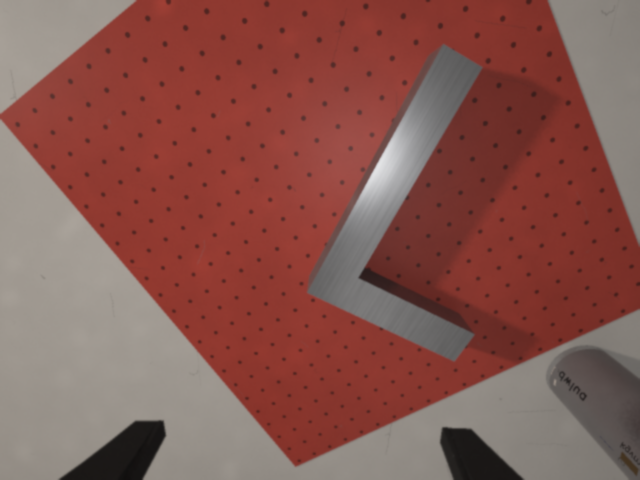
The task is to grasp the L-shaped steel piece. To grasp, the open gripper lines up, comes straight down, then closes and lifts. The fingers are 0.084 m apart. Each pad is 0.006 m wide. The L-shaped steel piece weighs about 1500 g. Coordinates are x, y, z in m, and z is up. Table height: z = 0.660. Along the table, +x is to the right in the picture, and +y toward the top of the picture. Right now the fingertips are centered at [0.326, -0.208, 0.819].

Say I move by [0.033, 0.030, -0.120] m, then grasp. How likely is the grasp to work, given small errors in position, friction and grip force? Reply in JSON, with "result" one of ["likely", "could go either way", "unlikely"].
{"result": "unlikely"}
